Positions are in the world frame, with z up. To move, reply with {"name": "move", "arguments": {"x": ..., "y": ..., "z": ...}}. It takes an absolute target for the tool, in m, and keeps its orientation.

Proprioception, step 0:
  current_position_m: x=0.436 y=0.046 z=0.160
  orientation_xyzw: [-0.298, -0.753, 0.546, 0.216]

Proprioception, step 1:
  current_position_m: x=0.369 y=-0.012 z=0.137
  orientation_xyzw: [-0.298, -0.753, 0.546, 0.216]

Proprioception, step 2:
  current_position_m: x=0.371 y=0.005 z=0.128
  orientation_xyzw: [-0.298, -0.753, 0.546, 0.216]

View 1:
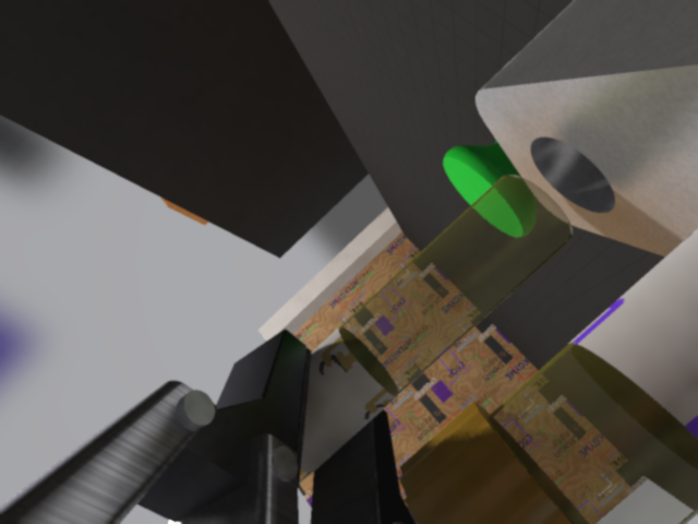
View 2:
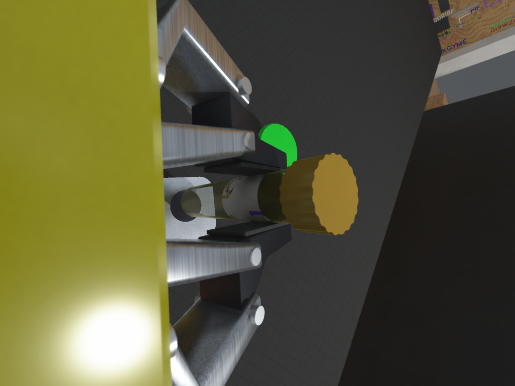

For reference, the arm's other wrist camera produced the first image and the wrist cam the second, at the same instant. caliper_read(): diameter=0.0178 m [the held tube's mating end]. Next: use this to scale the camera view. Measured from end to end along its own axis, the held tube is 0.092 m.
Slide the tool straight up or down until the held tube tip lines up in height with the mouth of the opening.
{"name": "move", "arguments": {"x": 0.371, "y": 0.005, "z": 0.121}}
